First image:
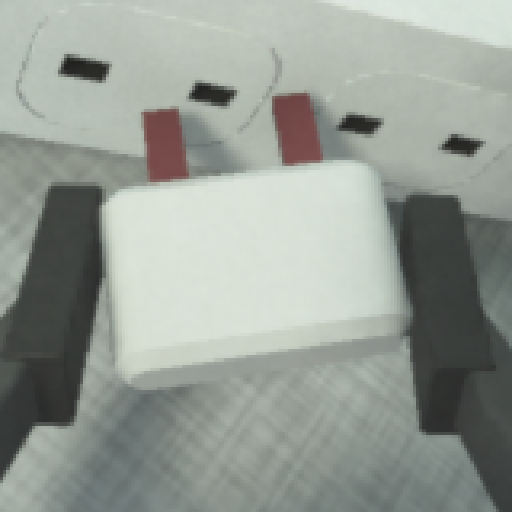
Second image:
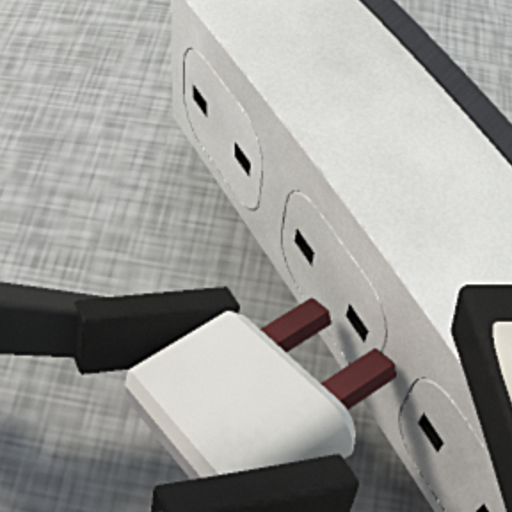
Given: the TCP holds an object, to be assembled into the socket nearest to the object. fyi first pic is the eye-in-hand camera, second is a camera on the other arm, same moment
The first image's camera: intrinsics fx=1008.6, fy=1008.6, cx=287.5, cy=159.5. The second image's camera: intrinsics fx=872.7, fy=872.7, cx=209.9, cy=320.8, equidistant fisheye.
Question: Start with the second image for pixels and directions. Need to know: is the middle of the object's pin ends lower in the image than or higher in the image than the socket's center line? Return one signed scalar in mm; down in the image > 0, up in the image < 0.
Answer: 12
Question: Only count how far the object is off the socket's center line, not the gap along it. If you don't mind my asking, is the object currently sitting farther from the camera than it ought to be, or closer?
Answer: closer
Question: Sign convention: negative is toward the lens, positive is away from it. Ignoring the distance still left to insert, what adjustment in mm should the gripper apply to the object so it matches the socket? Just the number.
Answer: 6
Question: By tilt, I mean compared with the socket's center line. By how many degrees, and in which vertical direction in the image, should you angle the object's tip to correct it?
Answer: 7° down
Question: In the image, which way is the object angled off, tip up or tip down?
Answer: Tip up
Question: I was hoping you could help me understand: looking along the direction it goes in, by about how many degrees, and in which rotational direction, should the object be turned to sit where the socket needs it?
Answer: 23° clockwise
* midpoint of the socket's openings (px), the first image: [150, 82]
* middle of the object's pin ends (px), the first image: [225, 106]
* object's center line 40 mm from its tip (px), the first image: [262, 329]
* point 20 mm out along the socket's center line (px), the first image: [152, 183]
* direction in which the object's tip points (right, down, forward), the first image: [-0.17, -0.86, 0.48]
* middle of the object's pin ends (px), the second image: [353, 334]
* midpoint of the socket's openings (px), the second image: [330, 284]
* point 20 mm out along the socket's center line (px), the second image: [249, 320]
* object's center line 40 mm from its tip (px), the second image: [195, 436]
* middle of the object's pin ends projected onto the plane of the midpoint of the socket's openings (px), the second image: [362, 330]
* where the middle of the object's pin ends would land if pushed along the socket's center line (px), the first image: [225, 95]
